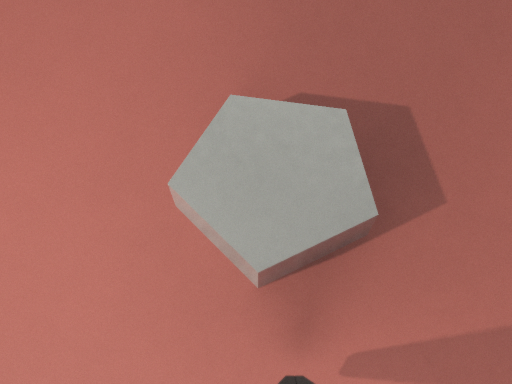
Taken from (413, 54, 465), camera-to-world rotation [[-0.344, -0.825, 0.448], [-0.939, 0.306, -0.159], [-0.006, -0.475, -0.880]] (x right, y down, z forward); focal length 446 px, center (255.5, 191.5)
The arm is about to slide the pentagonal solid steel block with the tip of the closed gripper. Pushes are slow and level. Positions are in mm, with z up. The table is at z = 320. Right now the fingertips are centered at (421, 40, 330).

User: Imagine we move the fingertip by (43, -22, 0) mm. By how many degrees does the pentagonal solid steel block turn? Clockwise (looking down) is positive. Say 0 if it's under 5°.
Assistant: -8

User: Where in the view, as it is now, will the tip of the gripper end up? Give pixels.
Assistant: (307, 226)

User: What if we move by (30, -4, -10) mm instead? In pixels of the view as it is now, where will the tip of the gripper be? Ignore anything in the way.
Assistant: (268, 288)
